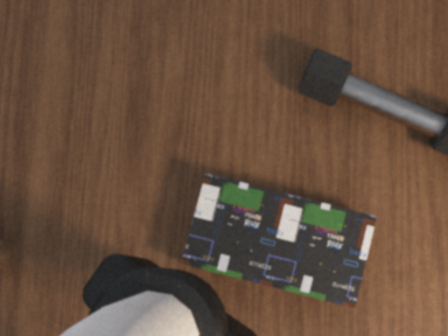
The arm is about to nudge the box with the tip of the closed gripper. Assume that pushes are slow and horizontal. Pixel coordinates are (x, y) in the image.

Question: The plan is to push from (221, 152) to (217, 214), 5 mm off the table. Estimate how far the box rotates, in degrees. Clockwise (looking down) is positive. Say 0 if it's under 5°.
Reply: -19
